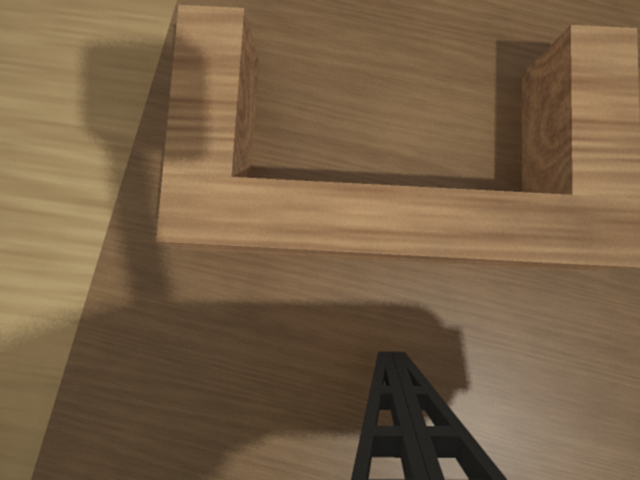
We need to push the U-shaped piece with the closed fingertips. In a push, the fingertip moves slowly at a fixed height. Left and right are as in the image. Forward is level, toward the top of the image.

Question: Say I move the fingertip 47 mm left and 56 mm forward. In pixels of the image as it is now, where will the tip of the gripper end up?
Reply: [263, 204]

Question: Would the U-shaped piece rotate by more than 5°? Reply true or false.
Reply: true
